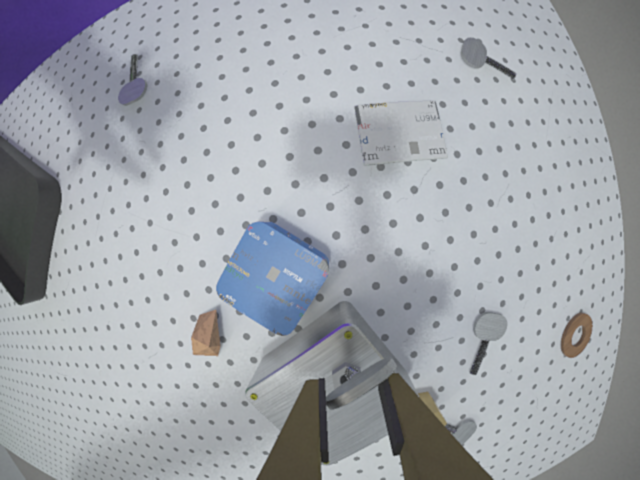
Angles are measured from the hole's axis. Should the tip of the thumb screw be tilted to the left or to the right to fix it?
The tip should be tilted to the right.

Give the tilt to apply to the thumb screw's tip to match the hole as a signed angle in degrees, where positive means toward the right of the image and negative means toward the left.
+3.9°

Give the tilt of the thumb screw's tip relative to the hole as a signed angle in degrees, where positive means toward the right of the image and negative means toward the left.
-3.9°

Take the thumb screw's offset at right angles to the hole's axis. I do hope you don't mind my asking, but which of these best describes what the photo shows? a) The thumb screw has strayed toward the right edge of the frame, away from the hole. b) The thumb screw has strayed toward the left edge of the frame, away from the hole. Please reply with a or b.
a

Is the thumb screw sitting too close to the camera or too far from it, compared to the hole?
Too close

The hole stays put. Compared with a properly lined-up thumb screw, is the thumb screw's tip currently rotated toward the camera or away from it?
The tip is rotated 23.2° away from the camera.

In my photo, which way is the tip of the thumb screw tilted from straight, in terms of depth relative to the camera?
Away from the camera

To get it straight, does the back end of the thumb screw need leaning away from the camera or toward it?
Away from the camera
